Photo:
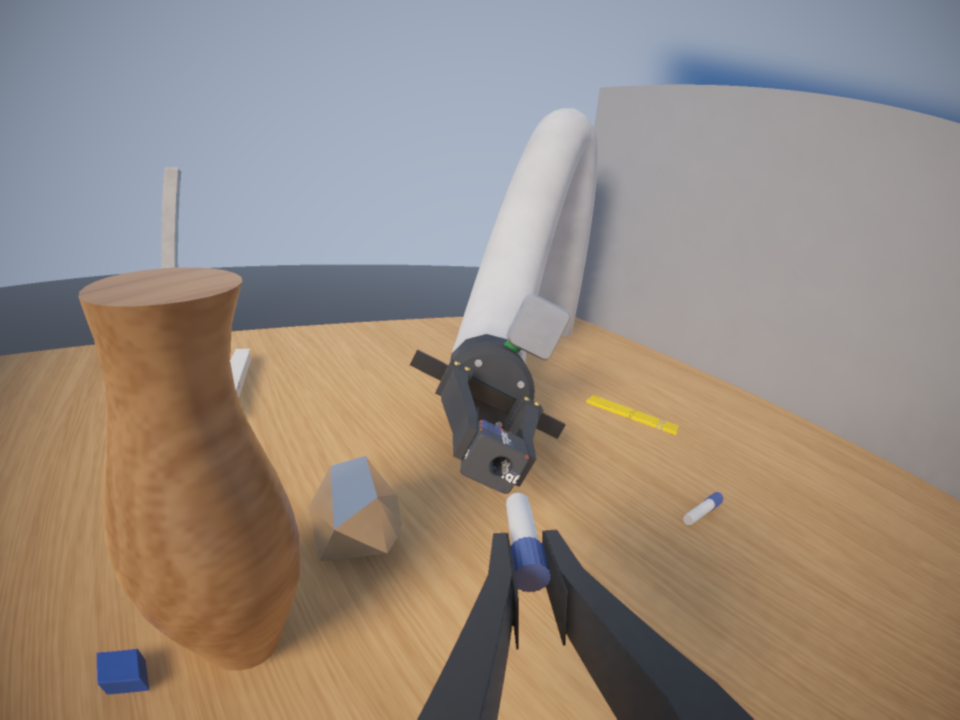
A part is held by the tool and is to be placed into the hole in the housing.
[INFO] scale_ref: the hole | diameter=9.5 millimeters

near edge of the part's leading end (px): (516,493)
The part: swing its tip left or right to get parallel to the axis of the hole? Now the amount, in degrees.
0°
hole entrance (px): (501,467)
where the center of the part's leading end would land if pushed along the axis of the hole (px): (511,467)
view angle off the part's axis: 28°
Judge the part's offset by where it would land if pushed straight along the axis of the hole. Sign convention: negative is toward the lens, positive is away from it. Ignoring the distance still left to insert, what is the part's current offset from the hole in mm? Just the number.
0.9
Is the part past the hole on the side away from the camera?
Yes
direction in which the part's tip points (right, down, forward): [-0.01, -0.16, 0.99]
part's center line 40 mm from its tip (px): (529,565)
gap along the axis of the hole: 32.3 mm
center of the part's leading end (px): (517,502)
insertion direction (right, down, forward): [0.00, -0.16, 0.99]
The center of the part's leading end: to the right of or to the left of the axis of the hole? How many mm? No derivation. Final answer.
right, 4.4 mm
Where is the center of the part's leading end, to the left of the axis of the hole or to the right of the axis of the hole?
right
